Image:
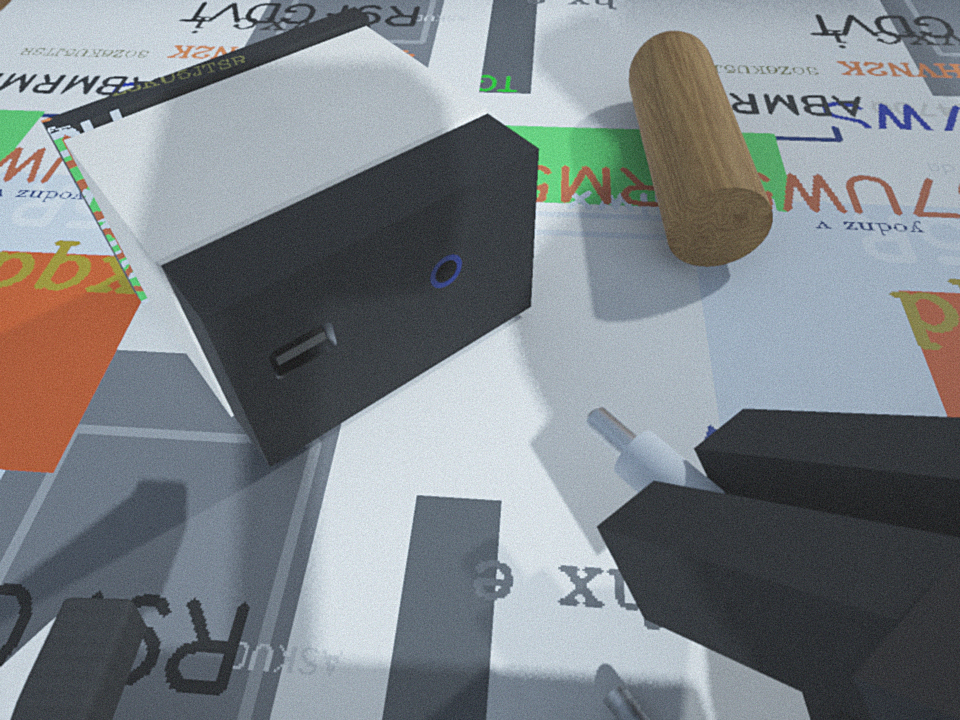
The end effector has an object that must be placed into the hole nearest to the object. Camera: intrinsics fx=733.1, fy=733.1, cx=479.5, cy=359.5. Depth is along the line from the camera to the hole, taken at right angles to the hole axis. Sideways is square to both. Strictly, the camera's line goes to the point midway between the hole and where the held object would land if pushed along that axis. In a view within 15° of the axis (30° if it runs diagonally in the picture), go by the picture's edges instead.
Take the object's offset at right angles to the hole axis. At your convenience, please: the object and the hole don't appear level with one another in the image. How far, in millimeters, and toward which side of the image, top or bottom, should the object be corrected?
Toward the top, 1.8 mm
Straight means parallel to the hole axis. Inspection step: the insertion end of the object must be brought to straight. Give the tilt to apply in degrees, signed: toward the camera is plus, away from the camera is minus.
2°
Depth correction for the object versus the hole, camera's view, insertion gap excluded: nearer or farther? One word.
nearer
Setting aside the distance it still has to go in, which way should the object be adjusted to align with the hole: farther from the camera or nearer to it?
Nearer
